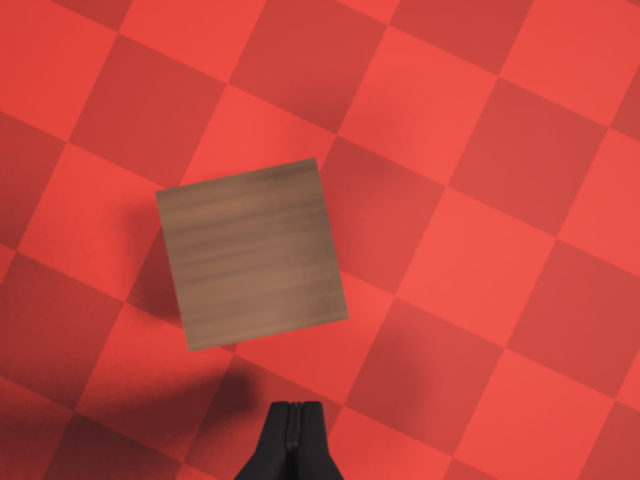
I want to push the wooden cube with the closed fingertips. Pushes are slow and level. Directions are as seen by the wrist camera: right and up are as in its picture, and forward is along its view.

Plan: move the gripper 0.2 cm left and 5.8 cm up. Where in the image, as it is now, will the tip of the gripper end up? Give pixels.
(291, 266)

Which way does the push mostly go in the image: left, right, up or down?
up

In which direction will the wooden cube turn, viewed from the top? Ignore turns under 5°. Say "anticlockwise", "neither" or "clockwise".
anticlockwise
